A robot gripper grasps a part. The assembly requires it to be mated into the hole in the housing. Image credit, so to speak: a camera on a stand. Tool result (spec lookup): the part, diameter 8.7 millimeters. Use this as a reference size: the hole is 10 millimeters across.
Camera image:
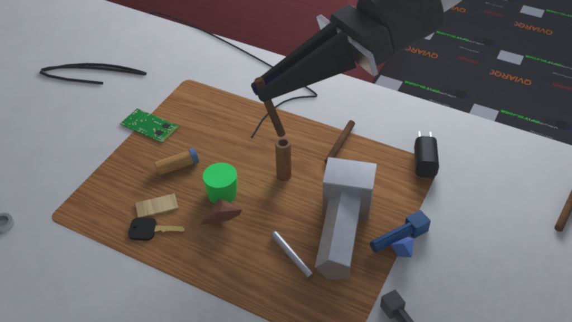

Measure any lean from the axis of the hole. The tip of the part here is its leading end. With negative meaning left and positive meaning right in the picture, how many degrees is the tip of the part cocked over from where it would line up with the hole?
17°
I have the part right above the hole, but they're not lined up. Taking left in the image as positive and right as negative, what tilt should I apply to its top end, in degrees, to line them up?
-17°
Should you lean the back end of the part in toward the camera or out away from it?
toward
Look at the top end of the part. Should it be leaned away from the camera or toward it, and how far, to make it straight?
Toward the camera, 4 degrees
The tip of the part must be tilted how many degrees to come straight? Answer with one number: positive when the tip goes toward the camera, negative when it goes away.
-4°
